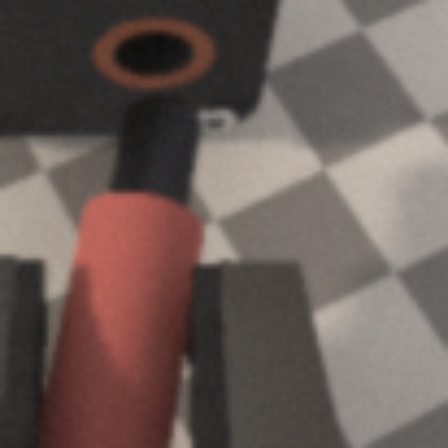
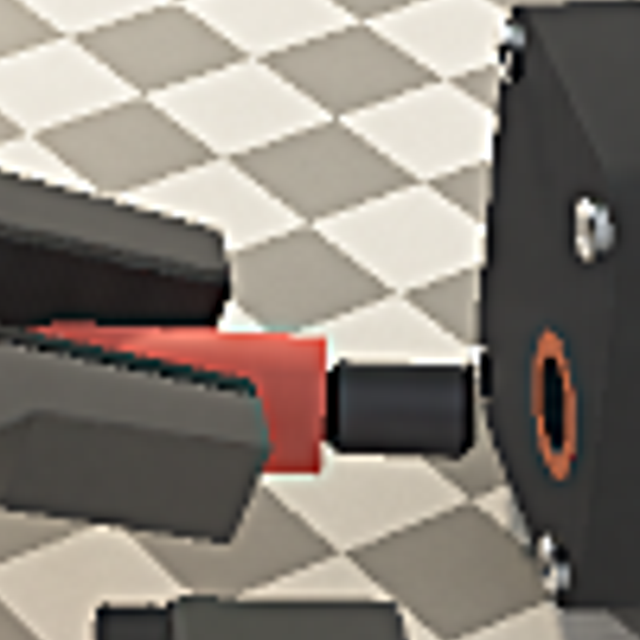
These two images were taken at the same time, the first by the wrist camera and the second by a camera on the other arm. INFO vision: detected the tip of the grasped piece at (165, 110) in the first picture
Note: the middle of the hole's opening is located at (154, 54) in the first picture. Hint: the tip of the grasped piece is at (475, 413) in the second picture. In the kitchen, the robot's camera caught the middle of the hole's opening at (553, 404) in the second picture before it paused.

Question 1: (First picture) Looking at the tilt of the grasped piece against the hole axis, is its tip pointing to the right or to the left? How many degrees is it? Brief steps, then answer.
Tip at (165, 110)
30 mm back along its center line: (117, 367)
If it were straight, that would be at (177, 370)
The difference has a component of 60.3 px to the left
At about 10.09 px/mm, that's 60.3 / 10.09 = 6.0 mm
Its rear end leans asin(6.0 / 30) = 12° that way, so its tip points to the right
Answer: right, 12°
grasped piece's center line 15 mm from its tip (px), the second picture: (312, 405)
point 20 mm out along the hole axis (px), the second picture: (341, 417)
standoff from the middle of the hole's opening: 7.6 mm
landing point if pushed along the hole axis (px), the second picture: (556, 408)
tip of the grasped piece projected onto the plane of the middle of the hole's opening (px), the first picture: (162, 53)
